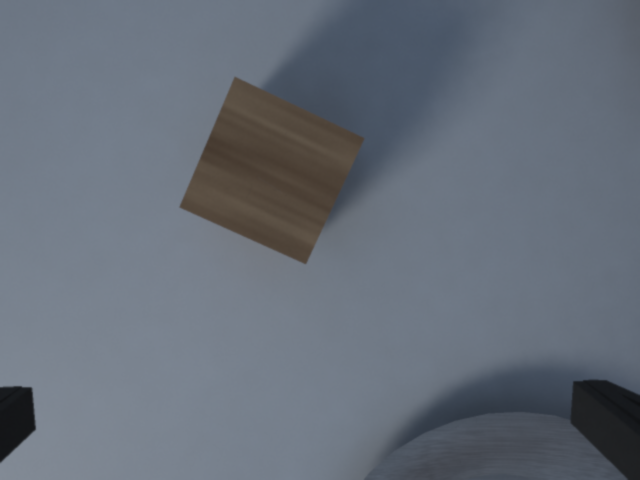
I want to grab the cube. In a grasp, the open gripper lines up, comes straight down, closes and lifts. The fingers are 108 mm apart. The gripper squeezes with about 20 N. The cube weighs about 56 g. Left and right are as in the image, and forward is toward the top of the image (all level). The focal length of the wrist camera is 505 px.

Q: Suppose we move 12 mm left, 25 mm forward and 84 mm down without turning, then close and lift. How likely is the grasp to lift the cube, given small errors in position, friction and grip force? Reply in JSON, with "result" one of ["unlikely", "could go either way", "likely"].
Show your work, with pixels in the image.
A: Open fingertips: (122, 231) and (424, 228)
Their height above the table: 31 mm
Way in: clear.
The fingers overlap it by 15 mm from their tips.
They meet a corner or a slope.
That's too steep for friction to hold.
Answer: {"result": "unlikely"}

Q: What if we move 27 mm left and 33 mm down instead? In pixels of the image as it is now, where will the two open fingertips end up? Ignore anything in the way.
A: (0, 349) and (406, 345)

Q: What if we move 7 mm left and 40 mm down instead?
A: (87, 342) and (473, 338)

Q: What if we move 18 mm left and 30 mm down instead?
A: (31, 354) and (445, 350)
